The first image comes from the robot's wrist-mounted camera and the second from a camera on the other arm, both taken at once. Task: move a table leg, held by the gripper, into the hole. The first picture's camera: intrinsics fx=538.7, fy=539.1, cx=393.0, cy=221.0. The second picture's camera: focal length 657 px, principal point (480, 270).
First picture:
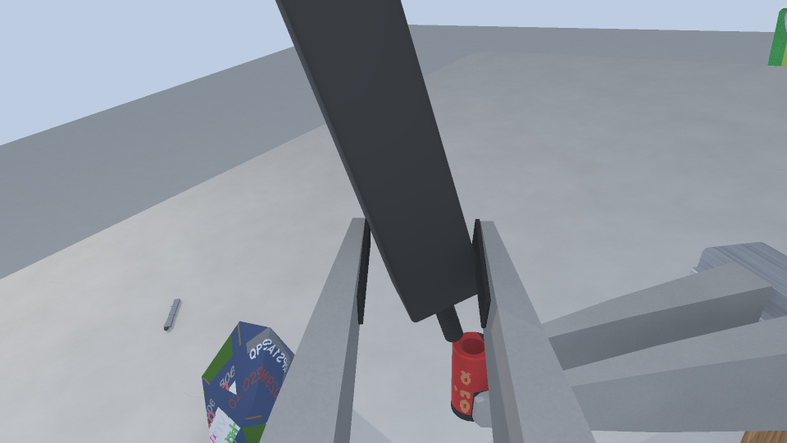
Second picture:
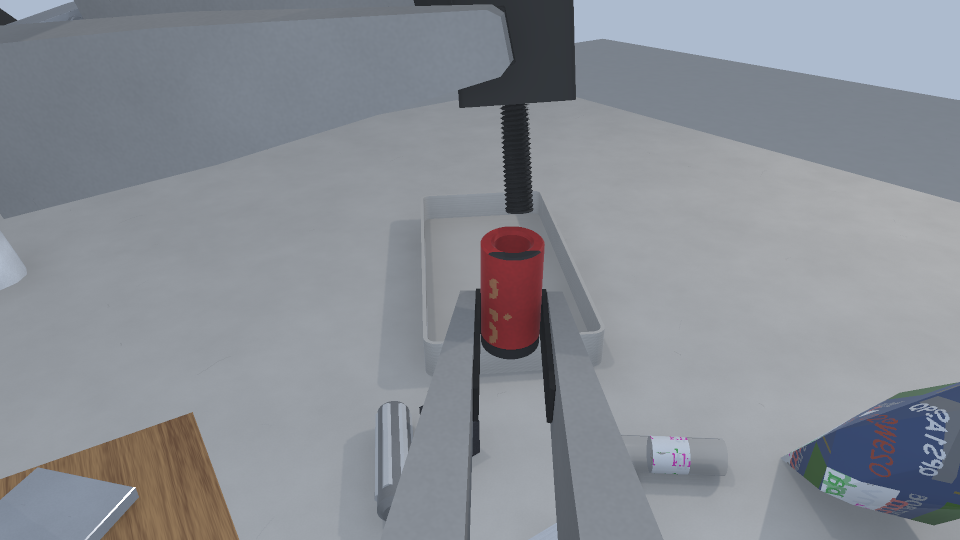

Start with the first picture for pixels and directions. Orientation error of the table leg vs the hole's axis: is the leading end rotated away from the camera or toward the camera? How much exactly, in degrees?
Away, 10 degrees
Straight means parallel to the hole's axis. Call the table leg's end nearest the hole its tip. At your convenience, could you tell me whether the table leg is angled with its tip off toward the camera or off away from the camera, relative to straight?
Away
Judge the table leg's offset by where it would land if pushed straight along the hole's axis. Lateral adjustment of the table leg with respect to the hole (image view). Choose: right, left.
Right
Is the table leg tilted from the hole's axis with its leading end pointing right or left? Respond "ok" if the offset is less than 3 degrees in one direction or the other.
Right
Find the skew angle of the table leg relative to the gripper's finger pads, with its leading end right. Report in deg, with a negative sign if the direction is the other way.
18
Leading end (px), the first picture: (454, 335)
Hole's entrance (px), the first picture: (473, 344)
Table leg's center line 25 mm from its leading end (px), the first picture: (432, 275)
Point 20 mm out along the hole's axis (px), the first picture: (475, 290)
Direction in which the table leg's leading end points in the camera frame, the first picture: [0.30, 0.77, 0.56]
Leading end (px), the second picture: (519, 211)
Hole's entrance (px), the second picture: (512, 241)
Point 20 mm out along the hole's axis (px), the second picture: (515, 149)
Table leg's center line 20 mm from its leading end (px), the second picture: (514, 111)
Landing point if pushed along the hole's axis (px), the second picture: (518, 227)
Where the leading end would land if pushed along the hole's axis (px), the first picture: (453, 344)
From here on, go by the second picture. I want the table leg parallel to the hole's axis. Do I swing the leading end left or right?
Left
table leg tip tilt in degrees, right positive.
5
